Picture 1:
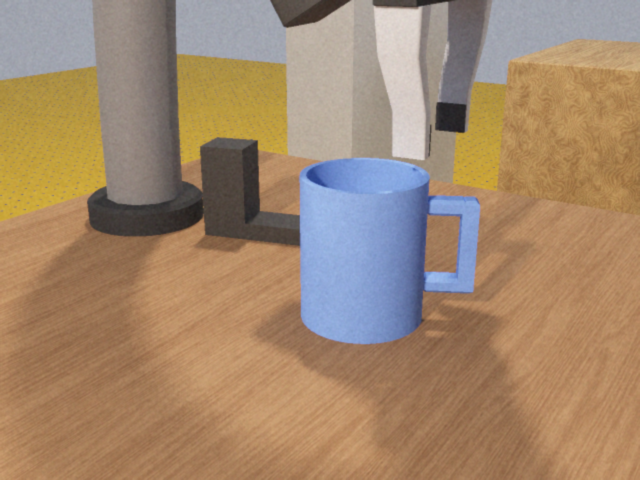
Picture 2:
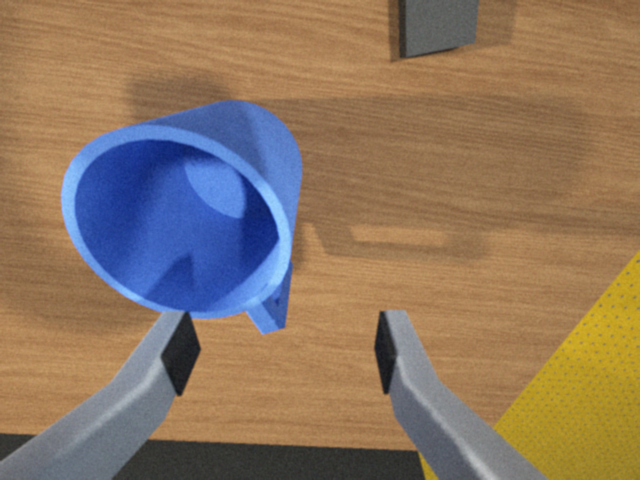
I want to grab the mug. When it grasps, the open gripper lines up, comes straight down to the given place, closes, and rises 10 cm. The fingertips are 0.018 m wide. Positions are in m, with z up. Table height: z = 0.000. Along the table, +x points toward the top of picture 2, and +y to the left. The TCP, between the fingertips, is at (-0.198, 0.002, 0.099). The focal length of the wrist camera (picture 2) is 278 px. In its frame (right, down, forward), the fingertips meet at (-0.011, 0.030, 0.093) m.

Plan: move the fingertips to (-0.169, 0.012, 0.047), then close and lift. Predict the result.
It's held firmly, and lifts cleanly.
